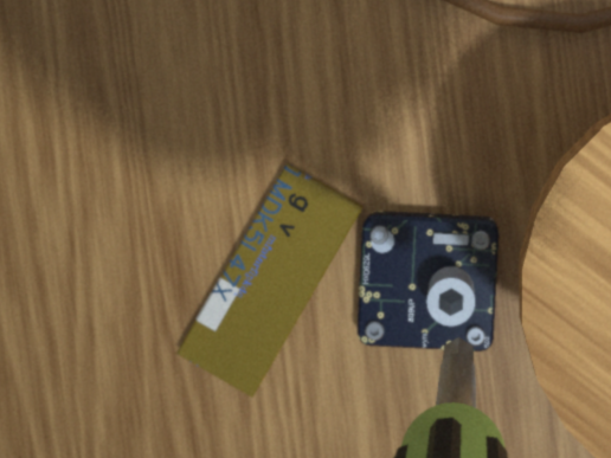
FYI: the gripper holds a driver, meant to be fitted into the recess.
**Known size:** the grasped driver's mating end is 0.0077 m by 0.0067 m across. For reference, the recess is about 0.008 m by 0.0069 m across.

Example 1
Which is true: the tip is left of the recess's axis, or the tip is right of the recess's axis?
Right
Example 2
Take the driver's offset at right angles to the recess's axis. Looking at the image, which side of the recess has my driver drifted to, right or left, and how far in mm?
Right, 2.0 mm
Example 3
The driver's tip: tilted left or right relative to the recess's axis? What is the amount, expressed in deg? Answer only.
1° right
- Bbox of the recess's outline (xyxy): [438, 288, 463, 315]
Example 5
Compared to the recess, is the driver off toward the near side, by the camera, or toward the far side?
Toward the near side, 0.6 mm.
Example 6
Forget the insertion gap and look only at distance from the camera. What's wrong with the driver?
Too close to the camera.
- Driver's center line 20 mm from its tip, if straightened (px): (459, 398)
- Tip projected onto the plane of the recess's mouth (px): (458, 299)
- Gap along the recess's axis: 33.9 mm
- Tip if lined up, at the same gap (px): (449, 356)
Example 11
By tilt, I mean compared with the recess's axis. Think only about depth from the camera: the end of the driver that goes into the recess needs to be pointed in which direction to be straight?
Toward the camera
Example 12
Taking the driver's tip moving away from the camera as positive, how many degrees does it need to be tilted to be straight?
-4°
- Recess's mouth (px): (451, 302)
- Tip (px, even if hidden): (458, 353)
